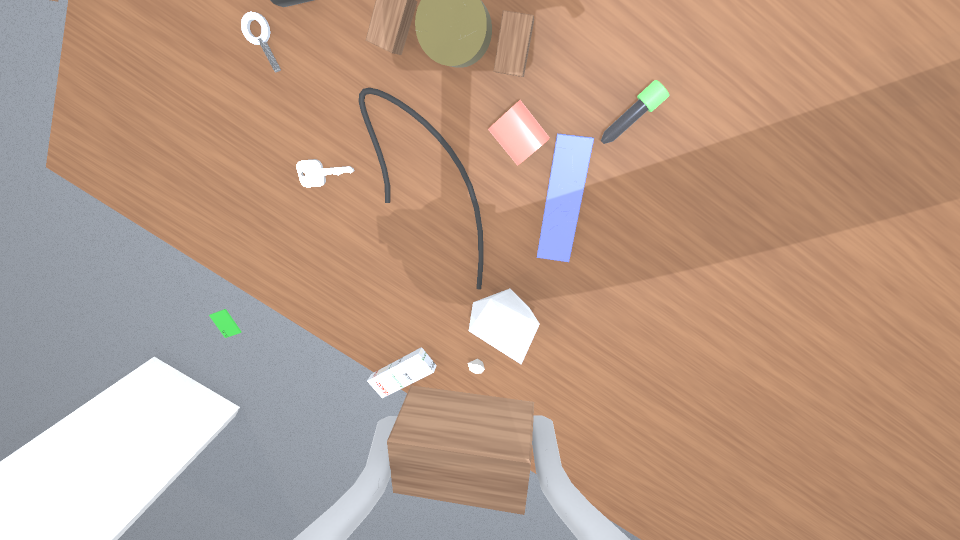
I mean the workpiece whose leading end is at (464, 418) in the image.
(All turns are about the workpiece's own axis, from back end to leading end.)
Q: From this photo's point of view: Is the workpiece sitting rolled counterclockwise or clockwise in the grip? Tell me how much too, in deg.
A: clockwise, 9°
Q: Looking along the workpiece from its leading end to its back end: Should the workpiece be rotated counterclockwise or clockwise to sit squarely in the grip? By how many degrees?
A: counterclockwise, 9°
